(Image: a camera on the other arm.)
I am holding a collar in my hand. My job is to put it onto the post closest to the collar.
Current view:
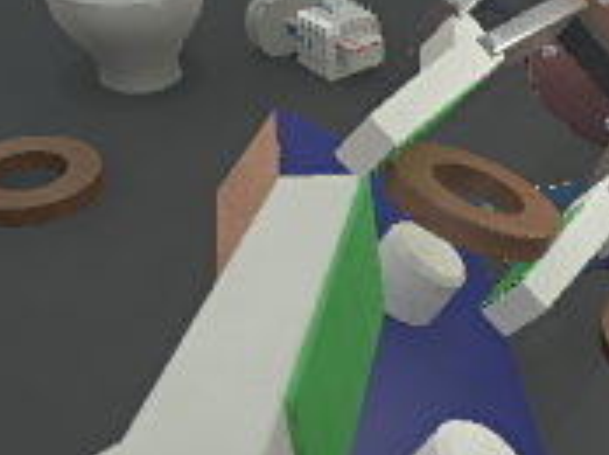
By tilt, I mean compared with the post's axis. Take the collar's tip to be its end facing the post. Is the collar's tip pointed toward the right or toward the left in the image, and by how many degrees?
Toward the right, 14.5°
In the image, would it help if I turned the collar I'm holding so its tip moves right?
No
